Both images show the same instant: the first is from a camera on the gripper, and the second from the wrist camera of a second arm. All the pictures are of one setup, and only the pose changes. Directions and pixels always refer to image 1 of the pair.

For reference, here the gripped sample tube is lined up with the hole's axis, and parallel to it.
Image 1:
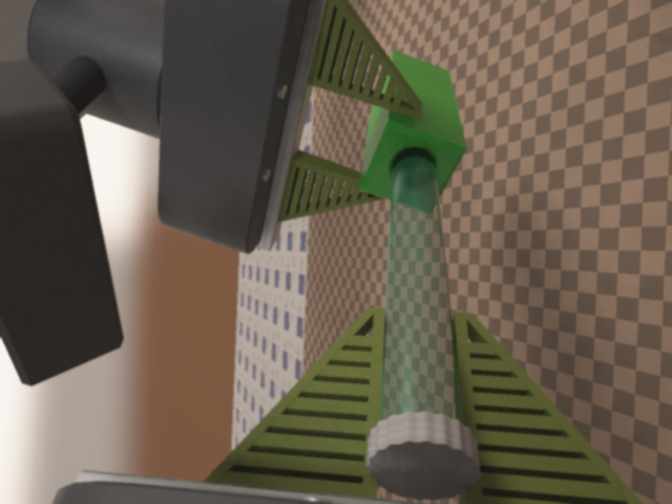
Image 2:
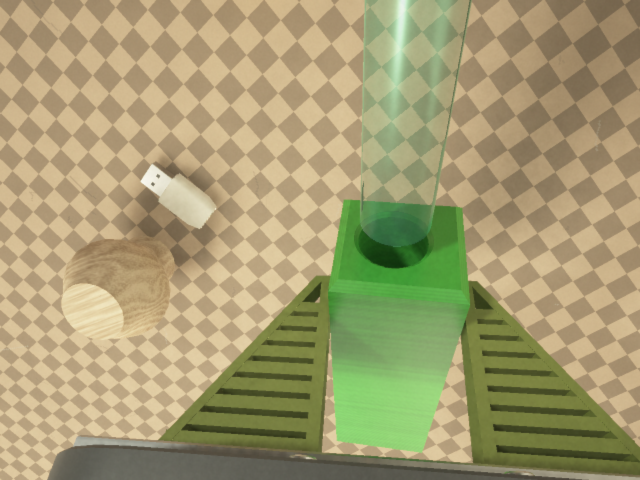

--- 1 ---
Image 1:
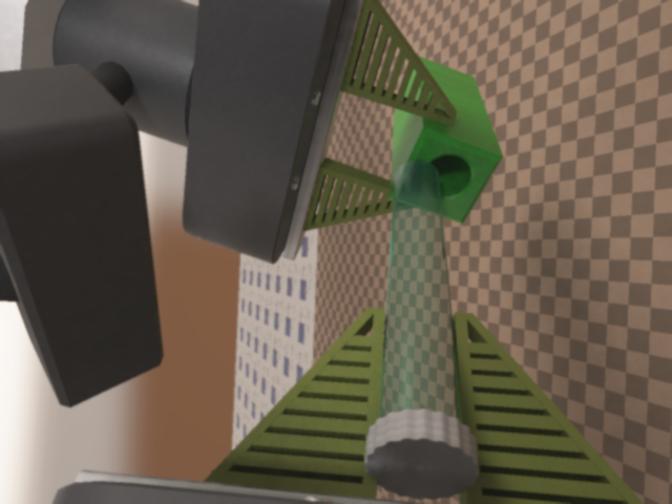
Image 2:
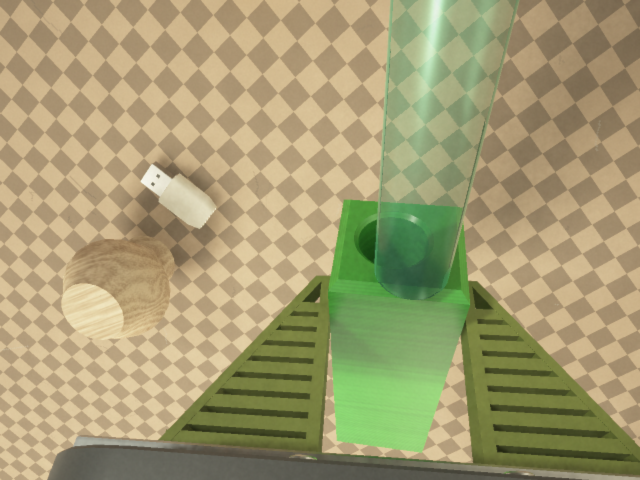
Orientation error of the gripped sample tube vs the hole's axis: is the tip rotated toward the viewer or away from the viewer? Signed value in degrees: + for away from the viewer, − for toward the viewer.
0

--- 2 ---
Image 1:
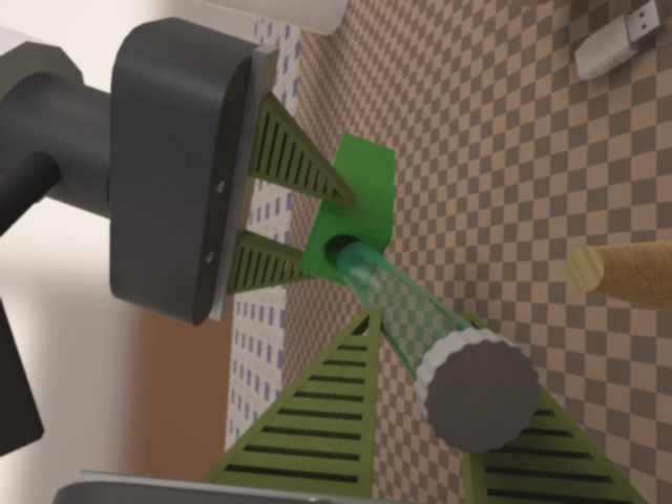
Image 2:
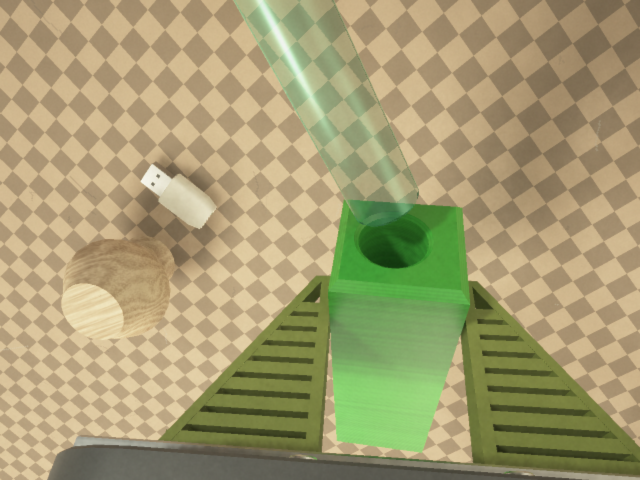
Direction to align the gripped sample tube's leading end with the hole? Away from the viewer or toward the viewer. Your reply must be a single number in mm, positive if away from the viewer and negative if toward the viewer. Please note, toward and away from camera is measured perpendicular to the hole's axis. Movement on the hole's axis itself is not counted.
0.9
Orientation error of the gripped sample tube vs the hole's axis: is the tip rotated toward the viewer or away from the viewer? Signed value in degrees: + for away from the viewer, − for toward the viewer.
25

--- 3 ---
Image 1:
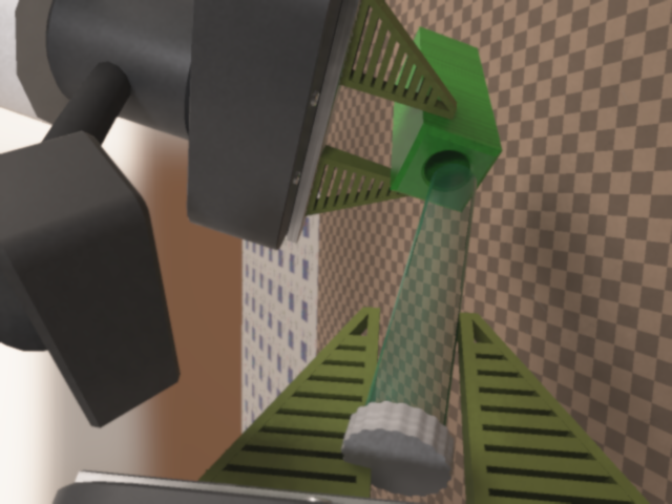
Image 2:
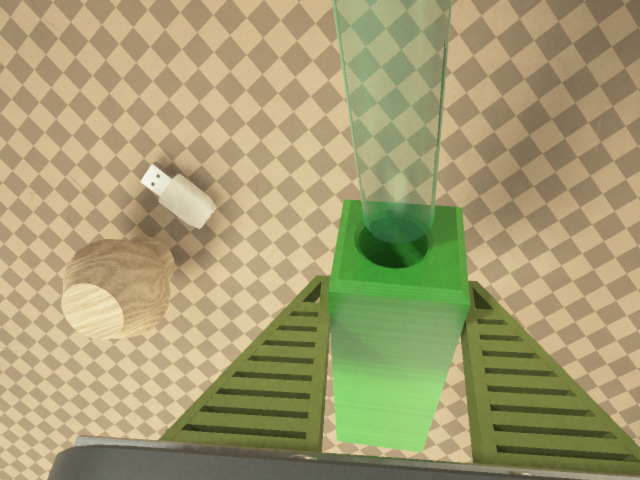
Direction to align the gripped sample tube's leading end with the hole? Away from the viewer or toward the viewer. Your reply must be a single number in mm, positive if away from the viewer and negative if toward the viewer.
-2.0
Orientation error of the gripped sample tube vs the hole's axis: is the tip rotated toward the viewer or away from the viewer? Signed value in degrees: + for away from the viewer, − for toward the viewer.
11
